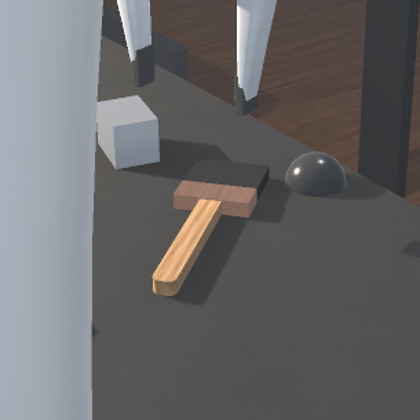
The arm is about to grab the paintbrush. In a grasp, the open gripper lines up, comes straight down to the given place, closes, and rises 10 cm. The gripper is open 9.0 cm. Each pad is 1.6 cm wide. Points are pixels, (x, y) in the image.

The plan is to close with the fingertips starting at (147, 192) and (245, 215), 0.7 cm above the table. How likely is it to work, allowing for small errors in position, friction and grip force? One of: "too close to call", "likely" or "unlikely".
likely
